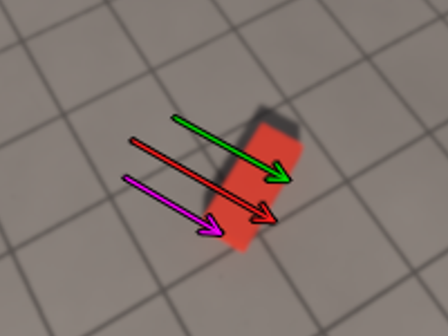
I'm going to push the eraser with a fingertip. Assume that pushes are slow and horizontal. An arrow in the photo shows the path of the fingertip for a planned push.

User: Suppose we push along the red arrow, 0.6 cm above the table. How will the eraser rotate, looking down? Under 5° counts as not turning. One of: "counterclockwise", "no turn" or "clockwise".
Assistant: counterclockwise
